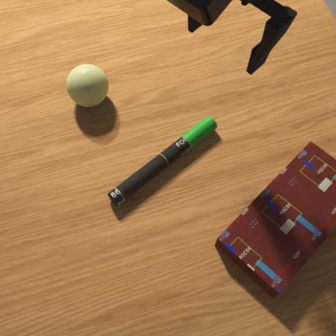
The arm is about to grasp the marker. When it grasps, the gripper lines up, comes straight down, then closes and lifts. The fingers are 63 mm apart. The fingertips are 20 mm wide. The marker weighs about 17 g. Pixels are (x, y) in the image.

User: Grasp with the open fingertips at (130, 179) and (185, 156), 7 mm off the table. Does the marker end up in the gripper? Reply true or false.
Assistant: false
